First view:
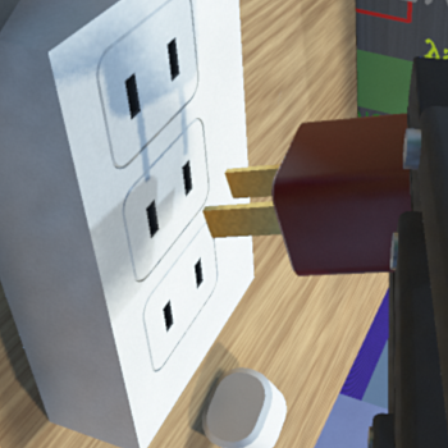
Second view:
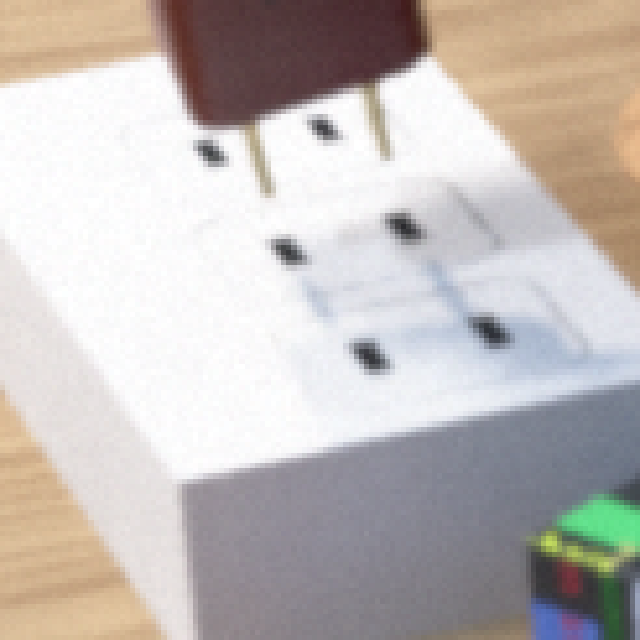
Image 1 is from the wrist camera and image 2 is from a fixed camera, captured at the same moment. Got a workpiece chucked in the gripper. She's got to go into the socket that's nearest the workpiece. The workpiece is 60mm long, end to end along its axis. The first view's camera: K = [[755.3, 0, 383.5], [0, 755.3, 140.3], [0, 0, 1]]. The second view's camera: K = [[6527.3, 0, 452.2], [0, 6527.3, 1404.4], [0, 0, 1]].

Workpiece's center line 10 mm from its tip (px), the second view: [304, 89]
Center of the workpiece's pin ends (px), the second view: [321, 163]
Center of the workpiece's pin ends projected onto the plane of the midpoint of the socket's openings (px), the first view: [175, 190]
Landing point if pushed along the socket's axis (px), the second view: [329, 244]
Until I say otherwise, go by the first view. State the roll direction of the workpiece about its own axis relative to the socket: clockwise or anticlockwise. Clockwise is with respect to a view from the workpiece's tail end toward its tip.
Clockwise
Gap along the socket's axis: 9 mm
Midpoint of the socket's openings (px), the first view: [170, 198]
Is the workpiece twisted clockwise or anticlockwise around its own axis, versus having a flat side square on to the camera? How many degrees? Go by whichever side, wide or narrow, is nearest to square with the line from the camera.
34 degrees anticlockwise
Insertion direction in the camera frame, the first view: [-0.95, -0.23, 0.21]
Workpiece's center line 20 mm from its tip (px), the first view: [318, 195]
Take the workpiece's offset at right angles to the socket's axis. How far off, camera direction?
1 mm too far from the camera.
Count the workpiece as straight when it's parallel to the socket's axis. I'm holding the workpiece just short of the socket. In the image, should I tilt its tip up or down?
Up
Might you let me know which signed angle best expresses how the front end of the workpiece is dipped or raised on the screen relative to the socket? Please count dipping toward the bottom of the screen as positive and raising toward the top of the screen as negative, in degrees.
+18°
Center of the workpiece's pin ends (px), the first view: [217, 202]
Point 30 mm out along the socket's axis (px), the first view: [316, 239]
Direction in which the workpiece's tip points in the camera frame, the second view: [0.16, 0.60, 0.78]
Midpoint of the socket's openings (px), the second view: [346, 239]
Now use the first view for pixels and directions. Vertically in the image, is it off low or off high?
High
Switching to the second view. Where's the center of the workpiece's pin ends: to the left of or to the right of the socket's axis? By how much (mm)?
2 mm left
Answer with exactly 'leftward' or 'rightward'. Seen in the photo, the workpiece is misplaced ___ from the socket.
leftward
